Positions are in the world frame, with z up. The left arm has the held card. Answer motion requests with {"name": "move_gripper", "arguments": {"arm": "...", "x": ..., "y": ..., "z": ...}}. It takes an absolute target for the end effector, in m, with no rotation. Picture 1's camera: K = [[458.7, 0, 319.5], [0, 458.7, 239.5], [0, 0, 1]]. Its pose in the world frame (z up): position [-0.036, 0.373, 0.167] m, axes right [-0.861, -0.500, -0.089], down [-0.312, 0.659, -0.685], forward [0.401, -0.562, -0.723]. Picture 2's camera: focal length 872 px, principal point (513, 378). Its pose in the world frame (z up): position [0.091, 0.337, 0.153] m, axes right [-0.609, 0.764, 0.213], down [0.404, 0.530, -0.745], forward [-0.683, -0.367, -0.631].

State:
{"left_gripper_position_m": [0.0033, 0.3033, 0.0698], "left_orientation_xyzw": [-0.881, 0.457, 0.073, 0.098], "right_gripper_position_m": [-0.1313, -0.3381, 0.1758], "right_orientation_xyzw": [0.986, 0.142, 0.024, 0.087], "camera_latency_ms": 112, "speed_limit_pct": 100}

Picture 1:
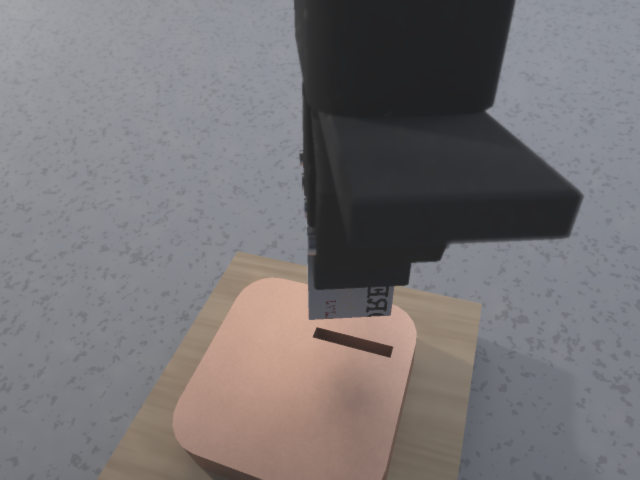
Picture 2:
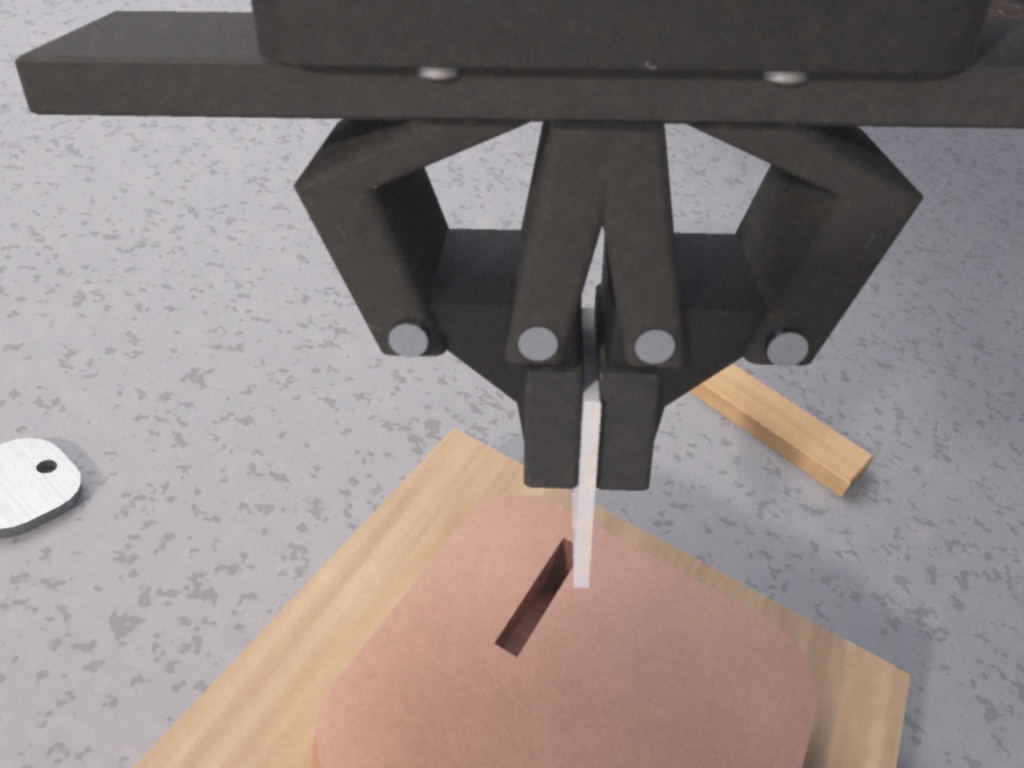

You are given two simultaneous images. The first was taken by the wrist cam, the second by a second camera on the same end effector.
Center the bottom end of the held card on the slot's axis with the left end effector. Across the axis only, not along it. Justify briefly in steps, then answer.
Now at [0.0033, 0.3033, 0.0698]
Move by [0.0007, -0.0016, 0.0000]
x: 0.0033 + 0.0007 = 0.0040
y: 0.3033 - 0.0016 = 0.3017
z: 0.0698 + 0.0000 = 0.0698
Final answer: {"name": "move_gripper", "arguments": {"arm": "left", "x": 0.0040, "y": 0.3017, "z": 0.0698}}
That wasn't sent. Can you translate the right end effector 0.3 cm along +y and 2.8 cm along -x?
{"name": "move_gripper", "arguments": {"arm": "right", "x": -0.1593, "y": -0.3351, "z": 0.1758}}
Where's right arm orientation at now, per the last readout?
[0.986, 0.142, 0.024, 0.087]
